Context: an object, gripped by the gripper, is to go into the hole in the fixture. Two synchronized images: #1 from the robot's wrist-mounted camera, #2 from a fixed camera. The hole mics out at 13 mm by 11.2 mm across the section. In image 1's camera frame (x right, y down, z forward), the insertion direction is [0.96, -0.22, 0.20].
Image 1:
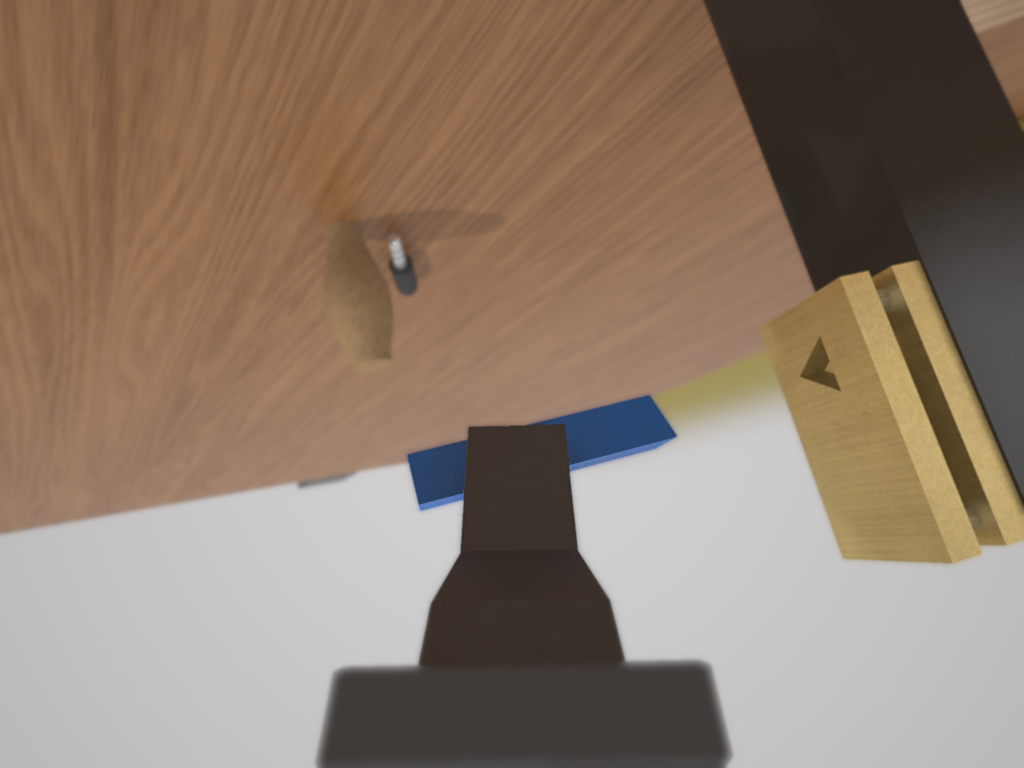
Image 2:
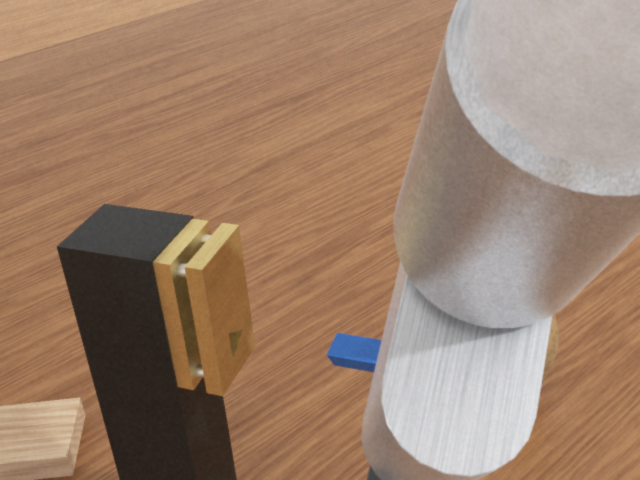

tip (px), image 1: (661, 426)
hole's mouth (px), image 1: (819, 368)
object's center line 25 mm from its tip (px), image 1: (547, 455)
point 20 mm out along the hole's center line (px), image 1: (740, 387)
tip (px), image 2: (332, 351)
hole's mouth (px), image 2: (234, 340)
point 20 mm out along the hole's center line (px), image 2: (282, 349)
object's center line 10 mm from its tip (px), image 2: (358, 355)
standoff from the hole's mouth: 40 mm
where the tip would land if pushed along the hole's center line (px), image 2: (233, 333)
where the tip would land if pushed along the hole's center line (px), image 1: (826, 384)

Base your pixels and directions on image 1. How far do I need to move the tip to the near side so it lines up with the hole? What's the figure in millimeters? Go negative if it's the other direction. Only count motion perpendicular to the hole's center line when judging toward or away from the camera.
-1

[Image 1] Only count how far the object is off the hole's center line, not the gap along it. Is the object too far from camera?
No

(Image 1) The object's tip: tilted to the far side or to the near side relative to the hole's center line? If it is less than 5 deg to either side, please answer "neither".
neither

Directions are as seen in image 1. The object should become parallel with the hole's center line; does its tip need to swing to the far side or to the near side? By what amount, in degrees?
0 deg

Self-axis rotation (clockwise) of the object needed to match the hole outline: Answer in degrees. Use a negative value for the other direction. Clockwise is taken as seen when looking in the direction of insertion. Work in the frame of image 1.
33

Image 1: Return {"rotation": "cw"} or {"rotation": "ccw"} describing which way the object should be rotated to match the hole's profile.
{"rotation": "cw"}
